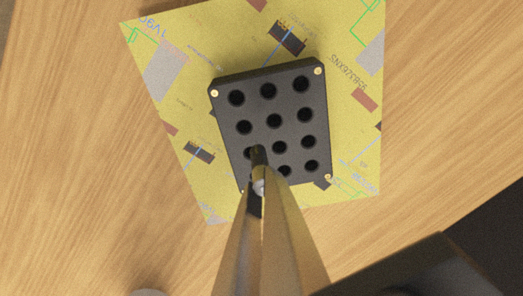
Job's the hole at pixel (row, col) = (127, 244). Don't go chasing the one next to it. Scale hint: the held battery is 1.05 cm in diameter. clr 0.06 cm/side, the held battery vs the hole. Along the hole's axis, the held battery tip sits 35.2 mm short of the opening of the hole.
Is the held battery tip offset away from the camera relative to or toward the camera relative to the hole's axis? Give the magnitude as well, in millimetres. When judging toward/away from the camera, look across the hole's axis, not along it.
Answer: away, 0.9 mm

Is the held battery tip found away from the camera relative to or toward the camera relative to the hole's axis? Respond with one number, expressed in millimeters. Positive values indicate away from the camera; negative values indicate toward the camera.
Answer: 0.9

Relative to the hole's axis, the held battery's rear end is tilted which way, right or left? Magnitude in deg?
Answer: right, 2°

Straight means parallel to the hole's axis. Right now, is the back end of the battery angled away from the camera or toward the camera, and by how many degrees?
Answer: Toward the camera, 5 degrees

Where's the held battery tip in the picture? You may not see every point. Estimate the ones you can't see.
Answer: (257, 150)

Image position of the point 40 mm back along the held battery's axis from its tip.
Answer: (262, 183)

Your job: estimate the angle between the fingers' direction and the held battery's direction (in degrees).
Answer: 10°

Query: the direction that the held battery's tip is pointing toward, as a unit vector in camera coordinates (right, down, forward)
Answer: [-0.08, -0.42, 0.91]

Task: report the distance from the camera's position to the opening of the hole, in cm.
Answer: 19.6 cm

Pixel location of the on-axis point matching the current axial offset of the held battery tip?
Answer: (242, 149)

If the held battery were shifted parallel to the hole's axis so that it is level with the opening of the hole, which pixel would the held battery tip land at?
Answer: (257, 128)

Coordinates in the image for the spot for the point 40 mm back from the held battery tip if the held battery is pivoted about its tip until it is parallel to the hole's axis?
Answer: (259, 188)
